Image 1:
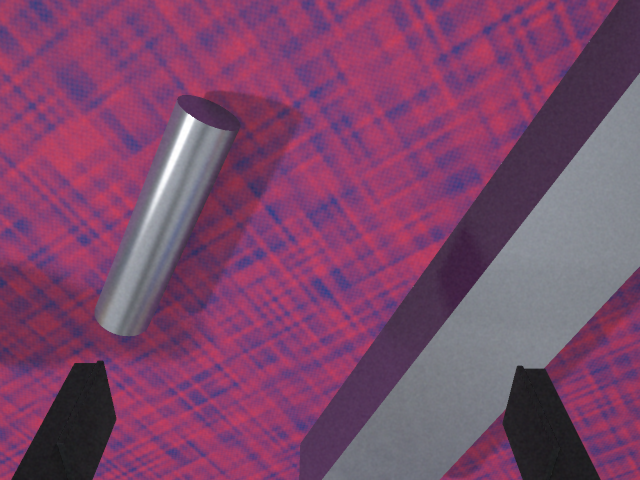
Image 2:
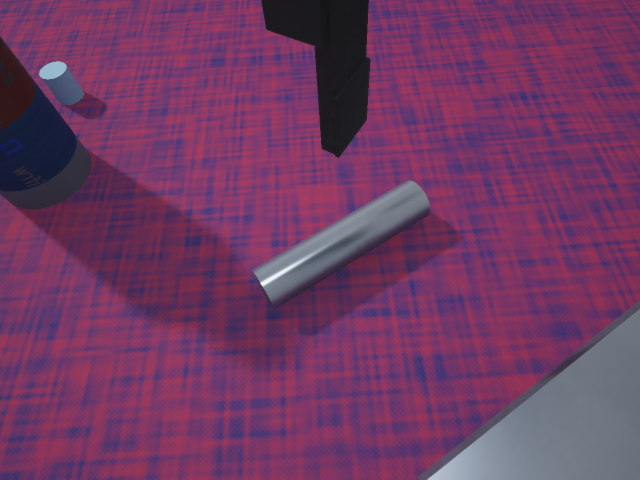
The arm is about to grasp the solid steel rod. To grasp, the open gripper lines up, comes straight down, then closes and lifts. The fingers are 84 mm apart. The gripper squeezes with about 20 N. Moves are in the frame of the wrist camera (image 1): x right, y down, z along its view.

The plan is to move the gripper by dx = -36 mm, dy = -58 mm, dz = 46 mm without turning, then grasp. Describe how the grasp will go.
It's held firmly, and lifts cleanly.

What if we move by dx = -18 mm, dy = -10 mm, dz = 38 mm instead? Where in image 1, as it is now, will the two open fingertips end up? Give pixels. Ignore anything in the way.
(97, 319) and (399, 323)

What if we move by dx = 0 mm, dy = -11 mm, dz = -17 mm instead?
(75, 353) and (540, 358)

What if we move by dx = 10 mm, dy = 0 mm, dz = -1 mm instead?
(157, 391) and (557, 395)
